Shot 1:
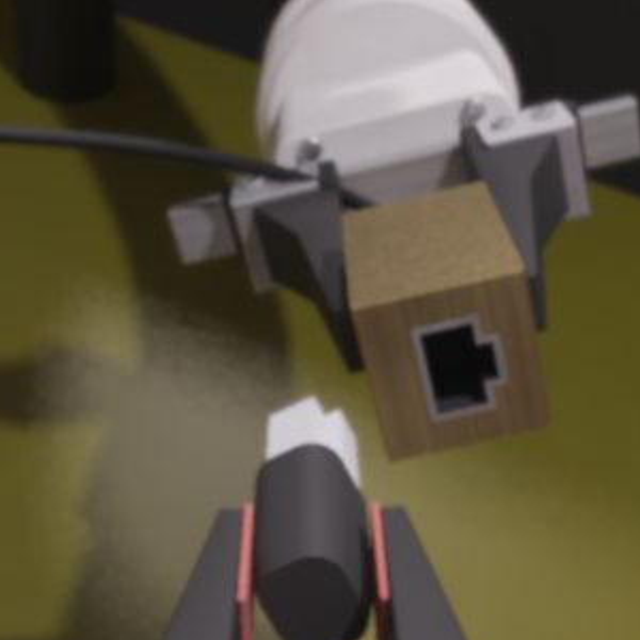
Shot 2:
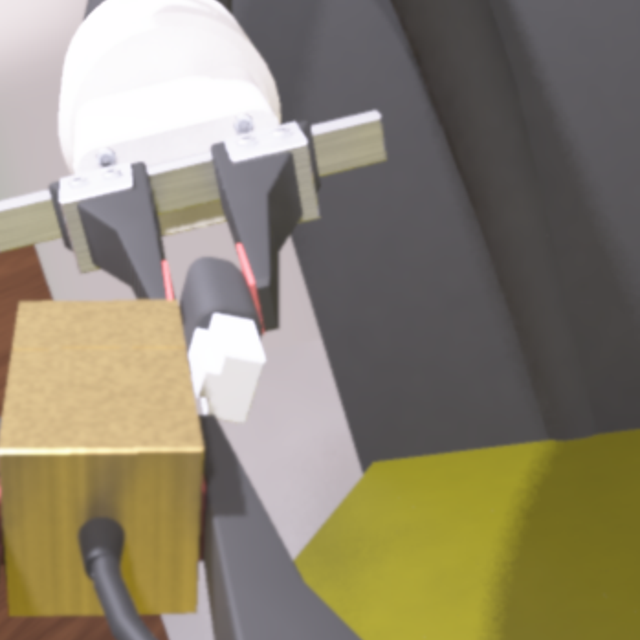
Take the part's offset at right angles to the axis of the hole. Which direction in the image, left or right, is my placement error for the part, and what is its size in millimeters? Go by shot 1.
Left, 20.6 mm
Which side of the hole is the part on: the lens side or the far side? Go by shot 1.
the far side
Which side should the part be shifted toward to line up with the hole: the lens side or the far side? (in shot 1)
the lens side
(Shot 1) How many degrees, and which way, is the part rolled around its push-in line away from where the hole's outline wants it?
12.7° counterclockwise.
